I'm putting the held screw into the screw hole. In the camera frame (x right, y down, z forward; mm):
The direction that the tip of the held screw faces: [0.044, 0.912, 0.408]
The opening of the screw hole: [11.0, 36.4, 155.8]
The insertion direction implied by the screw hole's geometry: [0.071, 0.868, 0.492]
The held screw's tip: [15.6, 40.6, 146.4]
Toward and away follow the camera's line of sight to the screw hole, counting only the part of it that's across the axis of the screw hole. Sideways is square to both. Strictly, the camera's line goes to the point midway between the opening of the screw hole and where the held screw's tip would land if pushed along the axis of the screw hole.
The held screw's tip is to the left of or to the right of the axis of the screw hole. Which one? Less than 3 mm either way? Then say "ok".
right

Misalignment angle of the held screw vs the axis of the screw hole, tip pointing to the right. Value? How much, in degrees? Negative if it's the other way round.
-1

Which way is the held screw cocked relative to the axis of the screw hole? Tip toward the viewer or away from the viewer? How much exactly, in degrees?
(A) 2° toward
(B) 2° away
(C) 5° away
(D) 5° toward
D

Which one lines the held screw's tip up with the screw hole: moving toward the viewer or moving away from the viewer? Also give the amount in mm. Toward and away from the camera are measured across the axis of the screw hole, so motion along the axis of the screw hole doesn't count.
10.0 mm away
